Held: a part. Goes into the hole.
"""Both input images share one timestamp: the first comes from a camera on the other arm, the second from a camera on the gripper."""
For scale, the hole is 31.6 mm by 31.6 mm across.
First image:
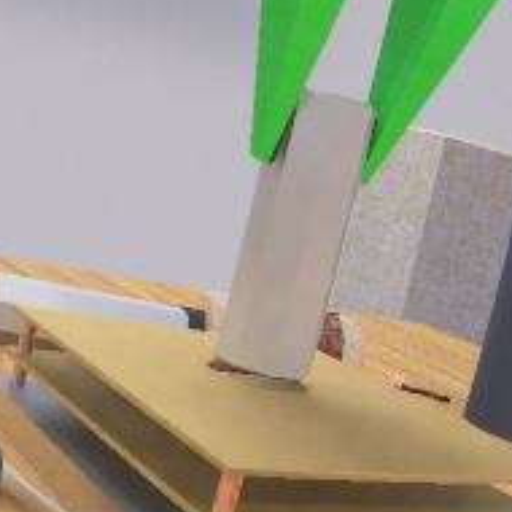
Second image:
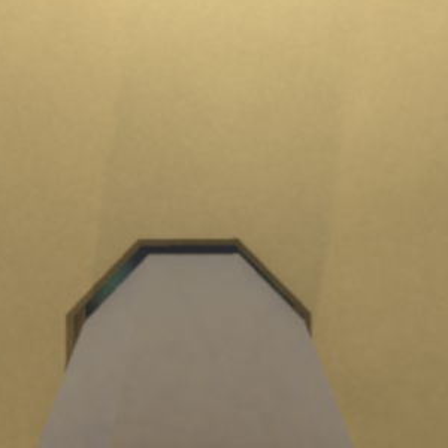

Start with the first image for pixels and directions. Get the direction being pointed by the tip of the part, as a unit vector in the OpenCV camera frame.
[-0.23, 0.97, 0.10]
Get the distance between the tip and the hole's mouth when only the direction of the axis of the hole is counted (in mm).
2.4 mm
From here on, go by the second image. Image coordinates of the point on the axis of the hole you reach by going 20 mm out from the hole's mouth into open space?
(187, 417)
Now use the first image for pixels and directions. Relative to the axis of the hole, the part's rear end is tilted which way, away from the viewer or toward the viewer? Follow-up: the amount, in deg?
0 degrees
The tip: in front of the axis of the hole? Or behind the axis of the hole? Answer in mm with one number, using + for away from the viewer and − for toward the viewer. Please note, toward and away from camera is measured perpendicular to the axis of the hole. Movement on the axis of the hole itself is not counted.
1.0
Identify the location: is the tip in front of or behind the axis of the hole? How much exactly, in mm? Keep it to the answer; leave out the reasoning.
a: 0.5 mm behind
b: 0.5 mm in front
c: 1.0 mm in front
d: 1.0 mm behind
d
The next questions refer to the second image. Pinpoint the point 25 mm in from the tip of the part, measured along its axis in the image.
(194, 434)
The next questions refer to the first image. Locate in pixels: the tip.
(261, 367)
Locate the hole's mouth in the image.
(258, 375)
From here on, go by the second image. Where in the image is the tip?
(194, 367)
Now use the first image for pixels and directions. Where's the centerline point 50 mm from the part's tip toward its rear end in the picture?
(301, 212)
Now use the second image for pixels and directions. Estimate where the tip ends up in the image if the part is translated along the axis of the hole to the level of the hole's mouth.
(194, 361)
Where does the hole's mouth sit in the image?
(188, 367)
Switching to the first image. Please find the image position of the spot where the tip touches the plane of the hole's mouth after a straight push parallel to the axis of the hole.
(259, 374)
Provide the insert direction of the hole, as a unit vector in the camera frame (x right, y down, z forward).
[-0.22, 0.97, 0.09]
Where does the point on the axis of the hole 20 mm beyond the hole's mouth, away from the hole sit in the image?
(274, 314)
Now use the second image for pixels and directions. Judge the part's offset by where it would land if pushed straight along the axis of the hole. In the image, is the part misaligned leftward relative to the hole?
No
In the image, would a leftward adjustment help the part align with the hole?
Yes
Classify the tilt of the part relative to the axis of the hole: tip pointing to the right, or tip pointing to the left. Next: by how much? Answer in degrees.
0 degrees
